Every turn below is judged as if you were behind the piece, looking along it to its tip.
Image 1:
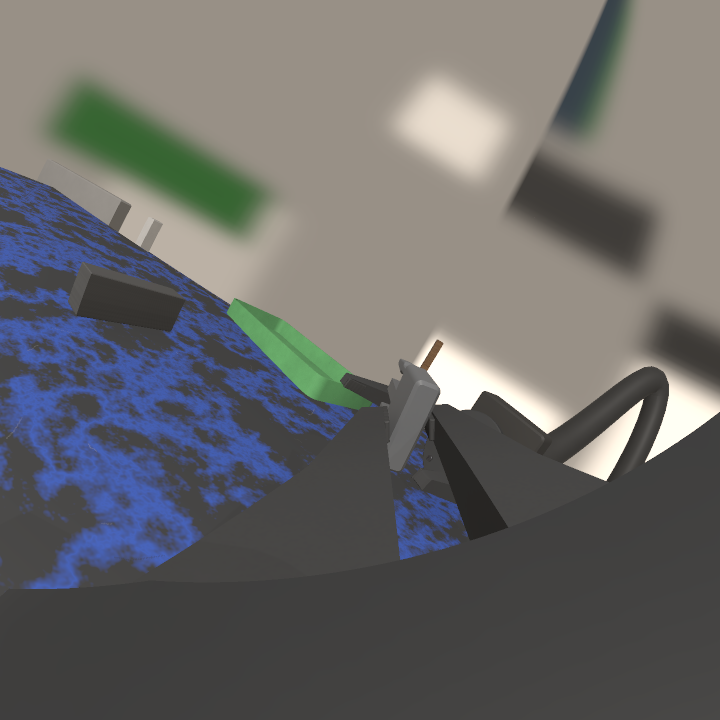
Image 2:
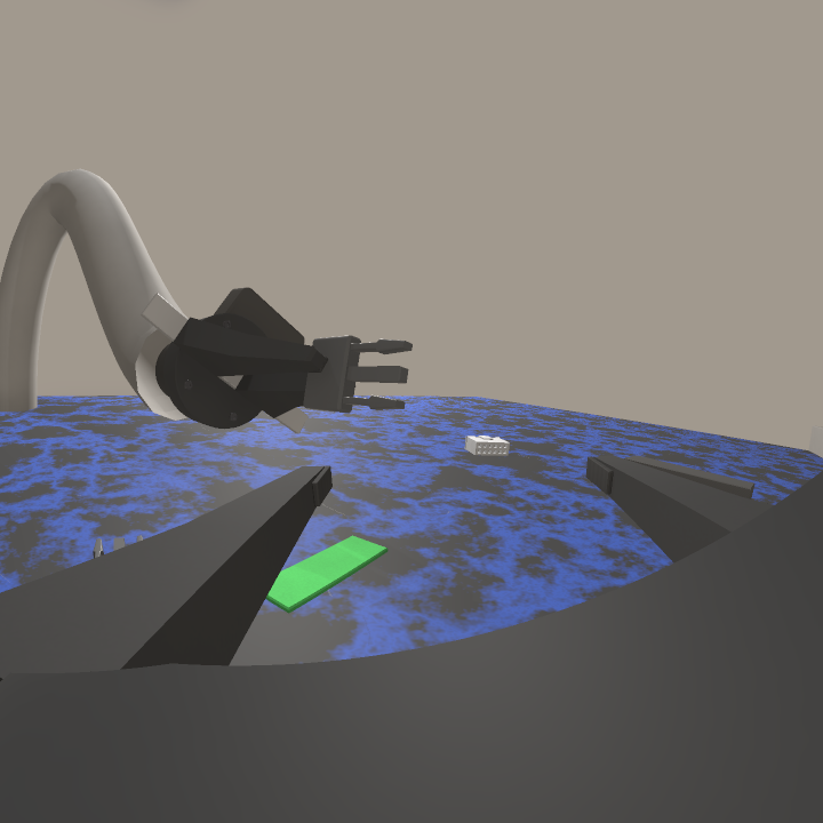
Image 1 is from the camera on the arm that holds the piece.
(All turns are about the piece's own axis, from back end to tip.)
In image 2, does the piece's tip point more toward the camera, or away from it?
Toward

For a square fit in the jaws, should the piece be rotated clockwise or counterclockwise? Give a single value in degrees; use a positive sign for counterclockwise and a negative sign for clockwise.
+24

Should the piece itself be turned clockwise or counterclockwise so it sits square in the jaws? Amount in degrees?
24 degrees counterclockwise
